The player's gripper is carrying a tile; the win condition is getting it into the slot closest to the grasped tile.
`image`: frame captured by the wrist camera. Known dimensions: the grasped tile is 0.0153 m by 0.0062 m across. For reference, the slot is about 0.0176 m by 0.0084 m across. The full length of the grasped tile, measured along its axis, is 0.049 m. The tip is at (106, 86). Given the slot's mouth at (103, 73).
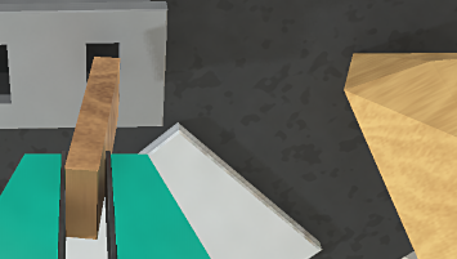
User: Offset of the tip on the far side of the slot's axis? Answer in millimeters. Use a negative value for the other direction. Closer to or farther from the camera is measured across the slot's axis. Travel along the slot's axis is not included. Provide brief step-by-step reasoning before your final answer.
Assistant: Tip at (106, 86), slot at (103, 73)
Gap along the axis ≈ 7.3 mm
Pushed straight in, it lands at (105, 69)
Its miss has a component of 3.4 px to the near side
Scale that way ≈ 3.38 px/mm
Offset = 3.4 / 3.38 = 1.0 mm
=> -1.0
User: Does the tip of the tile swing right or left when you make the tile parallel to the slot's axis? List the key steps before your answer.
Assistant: Tip at (106, 86)
30 mm back along its center line: (92, 150)
If it were straight, that would be at (111, 166)
The difference has a component of 17.3 px left
At about 4.83 px/mm, that's 17.3 / 4.83 = 3.6 mm
Its tail end leans asin(3.6 / 30) = 7° that way, so its tip points right
=> Left
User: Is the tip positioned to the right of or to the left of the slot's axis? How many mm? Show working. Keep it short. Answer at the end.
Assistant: Tip at (106, 86), slot at (103, 73)
Gap along the axis ≈ 7.3 mm
Pushed straight in, it lands at (105, 69)
Its miss has a component of 2.7 px right
Scale that way ≈ 4.01 px/mm
Offset = 2.7 / 4.01 = 0.7 mm
=> Right, 0.7 mm
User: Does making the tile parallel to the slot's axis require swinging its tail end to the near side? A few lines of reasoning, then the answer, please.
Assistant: Tip at (106, 86)
30 mm back along its center line: (92, 150)
If it were straight, that would be at (111, 166)
The difference has a component of 15.1 px to the near side
At about 3.81 px/mm, that's 15.1 / 3.81 = 4.0 mm
Its tail end leans asin(4.0 / 30) = 8° that way, so its tip points to the far side
=> No
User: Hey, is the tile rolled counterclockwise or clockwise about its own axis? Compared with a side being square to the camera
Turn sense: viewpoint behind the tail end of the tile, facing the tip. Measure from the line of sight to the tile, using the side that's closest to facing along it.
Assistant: Counterclockwise
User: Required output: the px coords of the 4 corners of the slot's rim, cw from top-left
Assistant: (85, 43), (120, 42), (119, 102), (86, 102)
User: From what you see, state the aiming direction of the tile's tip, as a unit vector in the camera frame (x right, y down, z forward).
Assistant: [0.13, -0.39, 0.91]
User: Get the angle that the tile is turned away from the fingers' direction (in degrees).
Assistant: 8°
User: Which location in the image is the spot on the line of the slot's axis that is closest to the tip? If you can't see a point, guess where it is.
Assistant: (104, 89)
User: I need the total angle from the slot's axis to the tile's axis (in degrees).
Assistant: 10°
